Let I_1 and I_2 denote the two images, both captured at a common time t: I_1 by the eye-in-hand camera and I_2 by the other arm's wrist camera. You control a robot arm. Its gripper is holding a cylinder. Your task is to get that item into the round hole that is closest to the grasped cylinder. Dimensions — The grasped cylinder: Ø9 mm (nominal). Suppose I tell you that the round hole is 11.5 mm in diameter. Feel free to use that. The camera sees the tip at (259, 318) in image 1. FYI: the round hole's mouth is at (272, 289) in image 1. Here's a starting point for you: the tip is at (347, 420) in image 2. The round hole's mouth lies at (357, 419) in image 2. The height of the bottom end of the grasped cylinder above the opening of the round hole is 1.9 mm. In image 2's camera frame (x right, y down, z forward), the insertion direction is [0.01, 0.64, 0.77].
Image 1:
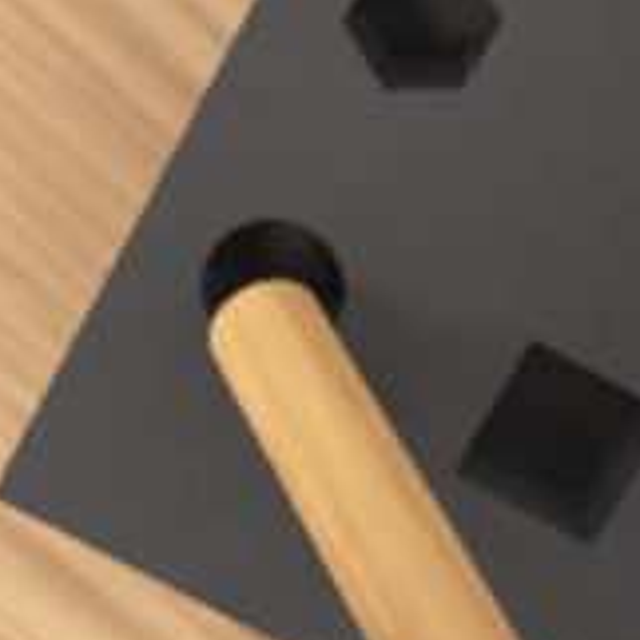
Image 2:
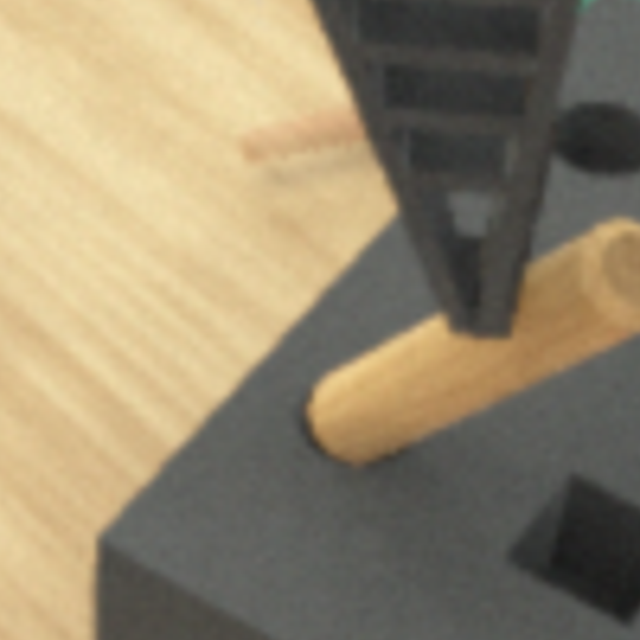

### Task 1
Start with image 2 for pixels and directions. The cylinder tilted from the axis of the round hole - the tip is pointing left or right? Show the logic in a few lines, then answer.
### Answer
Tip at (347, 420)
50 mm back along its center line: (635, 271)
If it were straight, that would be at (403, 23)
The difference has a component of 262.3 px right
At about 12.44 px/mm, that's 262.3 / 12.44 = 21.1 mm
Its tail end leans asin(21.1 / 50) = 25° that way, so its tip points left
=> left
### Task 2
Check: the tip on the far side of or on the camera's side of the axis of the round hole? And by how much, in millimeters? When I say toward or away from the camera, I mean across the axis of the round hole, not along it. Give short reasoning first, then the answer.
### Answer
Image 2: tip at (347, 420), round hole at (357, 419)
Image 1: tip at (259, 318), round hole at (272, 289)
Let g be the gap along the axis, d the offset away from image 2's camera, and s the offset to the right in image 2
s ≈ -0.9 mm
In image 2 it looks -0.1 mm out along the axis: 0.66 g + 0.75 d = -0.1
In image 1 it looks 2.5 mm out along the axis: 0.29 g - 0.93 d - 0.24 s = 2.5
Solving: g = 1.9 mm, d = -1.8 mm
=> 1.8 mm to the camera's side
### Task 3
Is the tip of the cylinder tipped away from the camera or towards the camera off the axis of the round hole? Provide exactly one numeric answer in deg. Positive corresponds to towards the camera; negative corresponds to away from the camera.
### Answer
-22
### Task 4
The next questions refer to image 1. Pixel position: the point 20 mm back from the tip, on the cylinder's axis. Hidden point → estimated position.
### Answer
(350, 479)
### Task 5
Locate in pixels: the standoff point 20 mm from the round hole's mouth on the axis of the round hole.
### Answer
(249, 365)
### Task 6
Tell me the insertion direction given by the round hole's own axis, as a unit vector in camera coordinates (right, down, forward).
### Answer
[0.01, -0.34, 0.94]
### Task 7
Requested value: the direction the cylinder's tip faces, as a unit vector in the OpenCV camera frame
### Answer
[-0.40, -0.63, 0.67]
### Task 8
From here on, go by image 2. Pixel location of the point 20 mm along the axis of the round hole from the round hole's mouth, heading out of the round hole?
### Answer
(377, 277)
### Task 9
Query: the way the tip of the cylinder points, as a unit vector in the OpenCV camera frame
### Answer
[-0.34, 0.22, 0.91]
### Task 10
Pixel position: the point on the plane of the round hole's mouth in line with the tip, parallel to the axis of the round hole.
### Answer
(346, 433)
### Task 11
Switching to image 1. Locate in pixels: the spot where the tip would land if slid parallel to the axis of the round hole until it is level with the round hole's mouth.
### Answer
(261, 311)
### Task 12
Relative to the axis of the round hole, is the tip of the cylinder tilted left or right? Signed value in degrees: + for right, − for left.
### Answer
-30
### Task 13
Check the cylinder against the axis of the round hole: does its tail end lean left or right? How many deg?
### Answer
30° right
